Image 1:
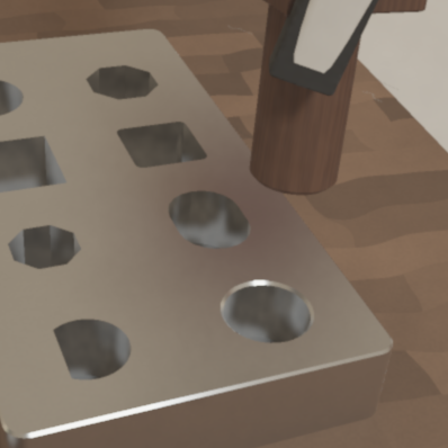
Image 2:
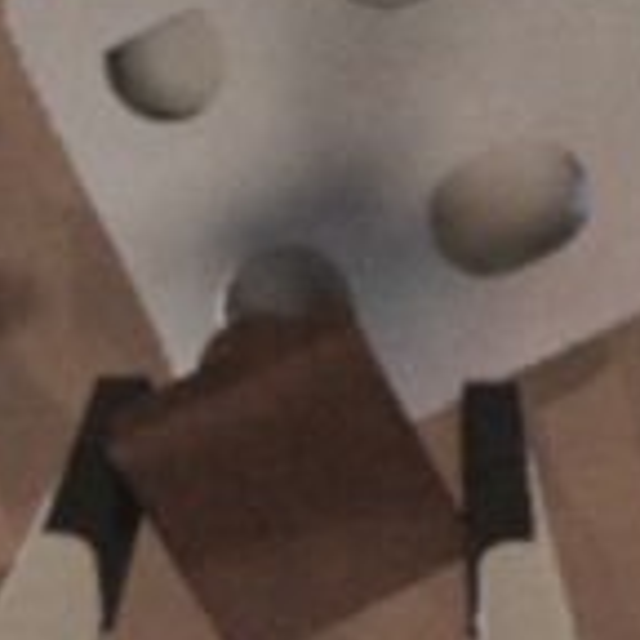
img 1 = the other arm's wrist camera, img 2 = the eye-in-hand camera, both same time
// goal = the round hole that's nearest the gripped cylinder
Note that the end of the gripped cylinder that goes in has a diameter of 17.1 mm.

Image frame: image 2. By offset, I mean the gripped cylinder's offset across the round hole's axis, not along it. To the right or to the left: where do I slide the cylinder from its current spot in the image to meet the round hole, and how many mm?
To the right, 1.1 mm

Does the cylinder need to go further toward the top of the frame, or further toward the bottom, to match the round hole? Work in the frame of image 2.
Further toward the top

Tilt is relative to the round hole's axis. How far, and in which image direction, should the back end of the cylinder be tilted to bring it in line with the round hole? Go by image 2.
7.5° to the left

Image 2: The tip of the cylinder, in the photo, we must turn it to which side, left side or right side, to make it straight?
right

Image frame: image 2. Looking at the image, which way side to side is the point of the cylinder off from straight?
Left
